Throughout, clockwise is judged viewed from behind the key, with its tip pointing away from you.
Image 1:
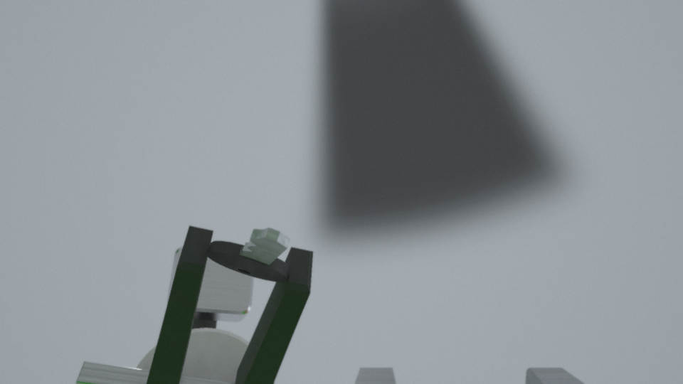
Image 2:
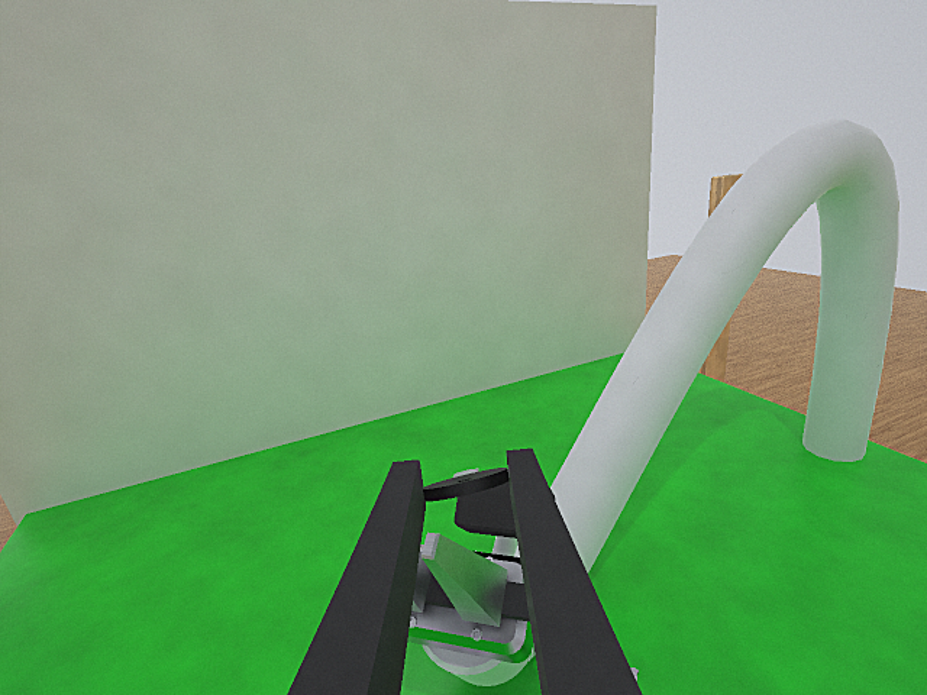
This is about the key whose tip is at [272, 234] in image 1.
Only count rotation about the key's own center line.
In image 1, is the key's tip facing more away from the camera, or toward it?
Toward
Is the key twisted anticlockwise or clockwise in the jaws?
Anticlockwise
